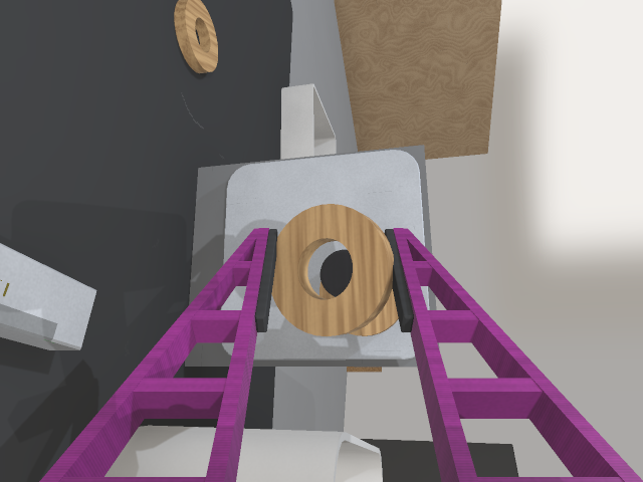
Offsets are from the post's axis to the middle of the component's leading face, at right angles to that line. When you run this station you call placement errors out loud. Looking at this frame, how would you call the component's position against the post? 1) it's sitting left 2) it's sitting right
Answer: 1
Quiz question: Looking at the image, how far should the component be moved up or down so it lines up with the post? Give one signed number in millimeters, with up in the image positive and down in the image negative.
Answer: +1 mm
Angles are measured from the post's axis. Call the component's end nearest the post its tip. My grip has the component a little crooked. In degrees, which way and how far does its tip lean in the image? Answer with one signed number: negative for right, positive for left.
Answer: -14.3°
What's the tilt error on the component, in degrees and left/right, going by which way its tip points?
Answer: 14.3° right
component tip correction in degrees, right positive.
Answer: -14.3
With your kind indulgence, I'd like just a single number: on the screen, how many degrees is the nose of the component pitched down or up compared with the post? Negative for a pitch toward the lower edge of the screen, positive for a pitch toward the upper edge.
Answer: +4.5°
